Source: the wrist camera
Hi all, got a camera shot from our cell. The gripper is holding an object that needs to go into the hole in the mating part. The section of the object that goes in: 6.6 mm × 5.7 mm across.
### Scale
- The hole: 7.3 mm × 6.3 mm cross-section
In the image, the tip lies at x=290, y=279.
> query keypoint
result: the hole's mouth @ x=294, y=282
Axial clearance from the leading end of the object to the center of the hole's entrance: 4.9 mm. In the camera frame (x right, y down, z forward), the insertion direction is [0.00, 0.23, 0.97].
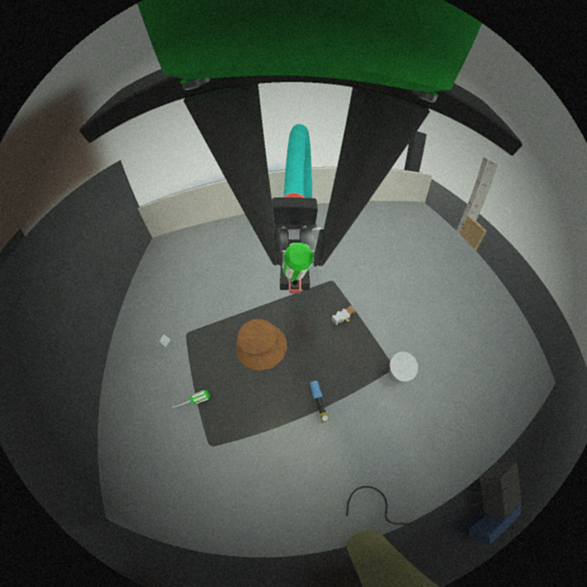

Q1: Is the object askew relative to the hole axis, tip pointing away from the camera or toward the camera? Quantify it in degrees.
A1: away, 8°
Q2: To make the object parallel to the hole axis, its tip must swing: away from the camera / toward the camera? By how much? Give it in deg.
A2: toward, 8°
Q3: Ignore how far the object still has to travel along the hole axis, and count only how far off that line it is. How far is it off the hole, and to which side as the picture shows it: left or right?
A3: 5 mm to the left
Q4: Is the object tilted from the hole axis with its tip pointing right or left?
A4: left
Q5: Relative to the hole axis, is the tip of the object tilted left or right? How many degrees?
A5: left, 4°
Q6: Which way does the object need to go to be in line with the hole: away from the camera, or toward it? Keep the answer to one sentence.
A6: It needs to go toward the camera.
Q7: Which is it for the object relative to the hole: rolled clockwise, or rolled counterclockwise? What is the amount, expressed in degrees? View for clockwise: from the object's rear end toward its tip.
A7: Hard to tell from this view: probably between 3° clockwise and 39° counterclockwise. I'd look again from closer, or from another side.
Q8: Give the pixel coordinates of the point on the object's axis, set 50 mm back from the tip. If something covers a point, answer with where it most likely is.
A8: x=294, y=270
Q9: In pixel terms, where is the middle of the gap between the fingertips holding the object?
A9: x=298, y=260
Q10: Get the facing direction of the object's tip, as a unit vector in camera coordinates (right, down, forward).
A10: [-0.07, 0.10, 0.99]
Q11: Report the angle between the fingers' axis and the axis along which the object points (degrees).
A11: 8°
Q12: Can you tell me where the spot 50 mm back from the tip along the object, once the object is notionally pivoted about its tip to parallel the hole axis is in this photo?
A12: x=290, y=262
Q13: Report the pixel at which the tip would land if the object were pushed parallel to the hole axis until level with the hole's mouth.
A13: x=290, y=280
